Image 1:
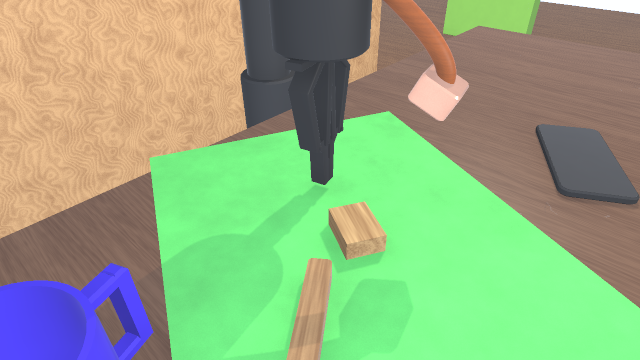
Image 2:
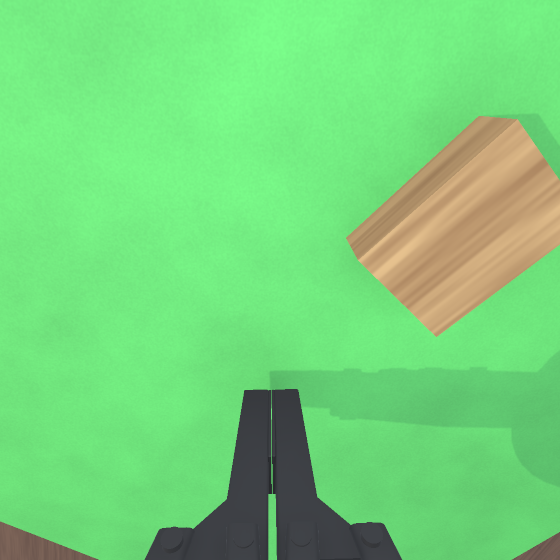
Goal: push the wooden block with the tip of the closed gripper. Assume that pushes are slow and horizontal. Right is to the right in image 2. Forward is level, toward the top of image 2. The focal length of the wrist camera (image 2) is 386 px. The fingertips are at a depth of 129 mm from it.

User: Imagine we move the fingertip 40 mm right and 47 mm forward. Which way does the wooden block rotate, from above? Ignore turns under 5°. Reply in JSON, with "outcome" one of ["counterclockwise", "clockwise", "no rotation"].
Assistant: {"outcome": "no rotation"}

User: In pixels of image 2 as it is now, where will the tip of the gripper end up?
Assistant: (408, 279)

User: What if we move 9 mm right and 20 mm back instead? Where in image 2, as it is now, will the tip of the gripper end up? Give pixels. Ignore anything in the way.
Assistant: (296, 449)

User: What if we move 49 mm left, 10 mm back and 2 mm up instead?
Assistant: (126, 435)

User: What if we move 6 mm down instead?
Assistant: (271, 394)
